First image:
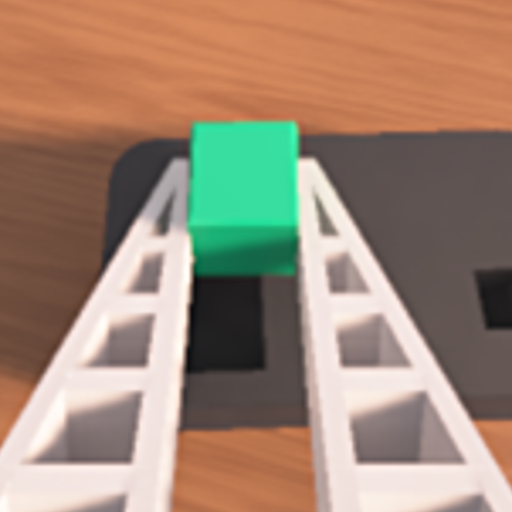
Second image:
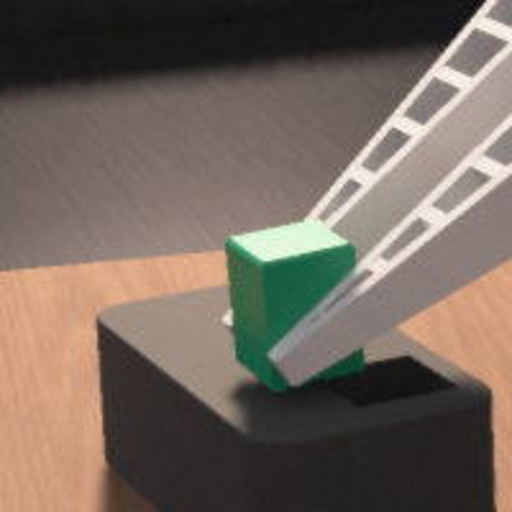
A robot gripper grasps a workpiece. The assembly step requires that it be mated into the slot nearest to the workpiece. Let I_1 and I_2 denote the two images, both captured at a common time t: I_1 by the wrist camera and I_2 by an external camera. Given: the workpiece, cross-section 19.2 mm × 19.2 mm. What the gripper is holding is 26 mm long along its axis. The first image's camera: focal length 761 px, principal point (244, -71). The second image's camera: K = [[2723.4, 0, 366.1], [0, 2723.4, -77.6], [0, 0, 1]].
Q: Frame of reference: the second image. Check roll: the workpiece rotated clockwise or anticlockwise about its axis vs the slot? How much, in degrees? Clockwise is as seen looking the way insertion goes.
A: Clockwise, 2°
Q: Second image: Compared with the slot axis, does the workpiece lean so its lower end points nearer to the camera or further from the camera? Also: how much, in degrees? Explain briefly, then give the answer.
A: If it were straight, the workpiece would be seen about 71° from end-on
It's seen about 69° from end-on
Its tail end leans 71 - 69 = 2° nearer to the camera, so its lower end points further from the camera
So: Further, 2°
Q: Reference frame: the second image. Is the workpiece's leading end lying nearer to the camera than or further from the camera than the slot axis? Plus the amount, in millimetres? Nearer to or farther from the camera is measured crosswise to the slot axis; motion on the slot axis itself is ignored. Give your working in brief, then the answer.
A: The second image: lower end at (300, 368), slot at (383, 380)
The first image: lower end at (244, 226), slot at (206, 307)
Let g be the gap along the axis, d the offset away from the second image's camera, and s the offset to the right in the second image
s ≈ -16.1 mm
In the second image it looks 3.0 mm out along the axis: 0.94 g + 0.34 d + 0.01 s = 3.0
In the first image it looks 9.8 mm across the axis (right is positive): 0.83 d - 0.56 s = 9.8
Solving: g = 3.0 mm, d = 0.9 mm
So: Further, 0.9 mm
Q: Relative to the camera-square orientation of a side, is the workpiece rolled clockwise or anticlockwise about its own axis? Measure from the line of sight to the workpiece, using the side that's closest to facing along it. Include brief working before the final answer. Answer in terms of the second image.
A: Across its lower end, its midline runs from (258, 378) to (341, 358)
Square to the camera, that would run from (255, 372) to (345, 363)
So it's rolled about 21° anticlockwise
So: Anticlockwise
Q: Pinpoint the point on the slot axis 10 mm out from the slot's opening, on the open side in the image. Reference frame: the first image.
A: (204, 294)
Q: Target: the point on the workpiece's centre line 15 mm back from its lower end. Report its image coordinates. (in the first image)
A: (243, 195)
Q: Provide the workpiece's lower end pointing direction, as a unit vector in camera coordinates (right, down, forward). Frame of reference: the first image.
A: [0.01, 0.67, 0.74]
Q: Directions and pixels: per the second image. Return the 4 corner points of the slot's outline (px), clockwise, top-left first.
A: (309, 374), (409, 354), (460, 386), (357, 408)
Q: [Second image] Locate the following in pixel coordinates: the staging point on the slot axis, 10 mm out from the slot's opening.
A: (381, 331)
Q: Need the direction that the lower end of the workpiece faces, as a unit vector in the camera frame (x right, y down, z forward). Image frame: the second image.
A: [0.08, 0.98, 0.20]
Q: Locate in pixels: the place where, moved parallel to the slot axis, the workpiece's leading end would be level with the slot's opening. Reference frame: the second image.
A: (301, 382)
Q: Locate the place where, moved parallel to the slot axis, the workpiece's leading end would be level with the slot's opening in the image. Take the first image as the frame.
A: (244, 231)
